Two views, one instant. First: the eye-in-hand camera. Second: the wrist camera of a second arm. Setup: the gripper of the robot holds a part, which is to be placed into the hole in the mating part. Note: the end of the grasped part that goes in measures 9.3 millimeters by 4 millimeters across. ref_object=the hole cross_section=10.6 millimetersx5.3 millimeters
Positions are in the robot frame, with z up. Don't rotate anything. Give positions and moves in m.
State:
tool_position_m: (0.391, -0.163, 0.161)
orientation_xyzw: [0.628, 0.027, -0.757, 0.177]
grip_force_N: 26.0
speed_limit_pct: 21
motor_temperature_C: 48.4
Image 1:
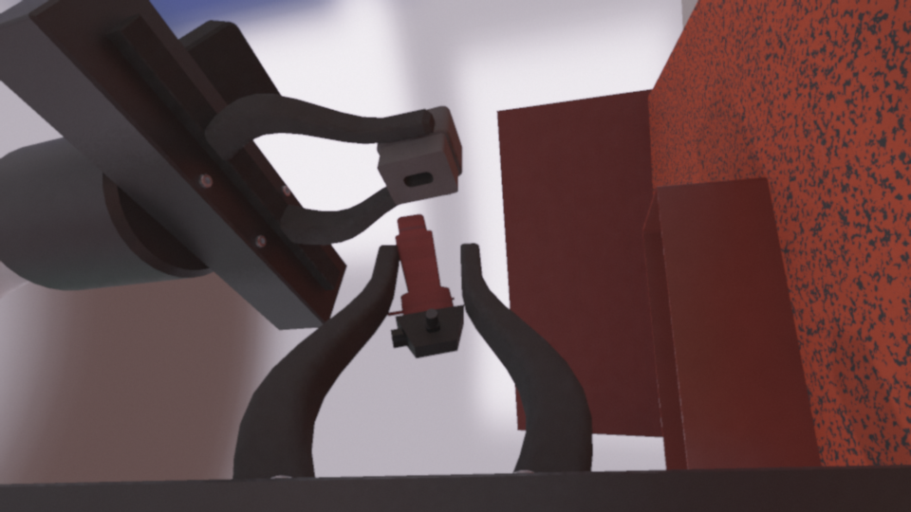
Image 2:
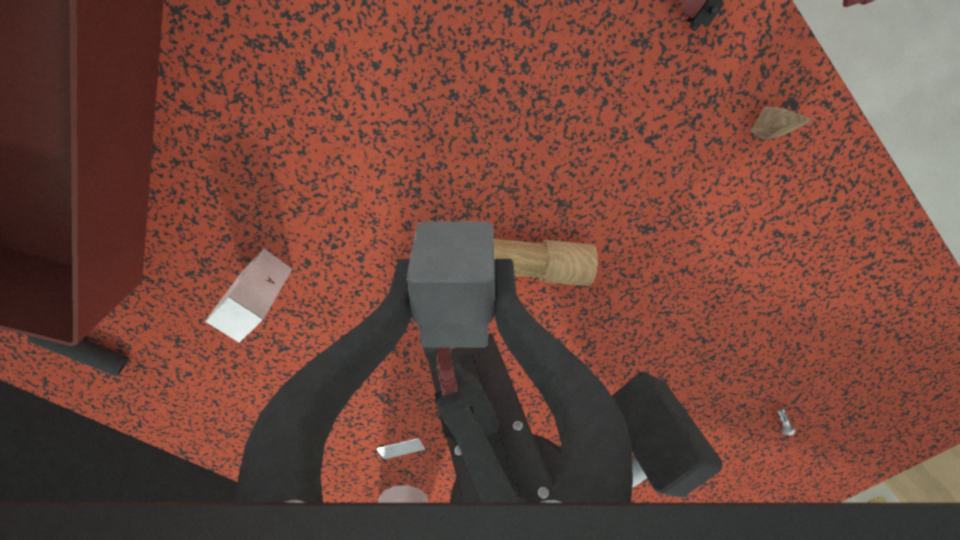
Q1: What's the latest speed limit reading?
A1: 21%
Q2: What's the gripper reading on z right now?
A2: 0.161
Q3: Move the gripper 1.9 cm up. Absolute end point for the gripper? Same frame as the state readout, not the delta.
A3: (0.391, -0.163, 0.180)
